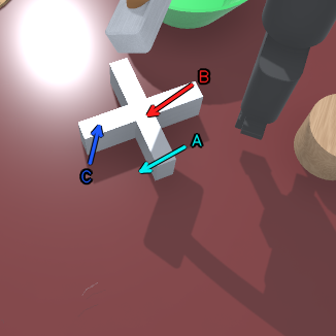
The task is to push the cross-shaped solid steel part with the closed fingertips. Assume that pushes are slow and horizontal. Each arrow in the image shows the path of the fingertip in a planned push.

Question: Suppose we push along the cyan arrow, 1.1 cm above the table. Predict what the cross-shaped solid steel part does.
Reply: It slides, and turns clockwise by about 30° (seen from above).
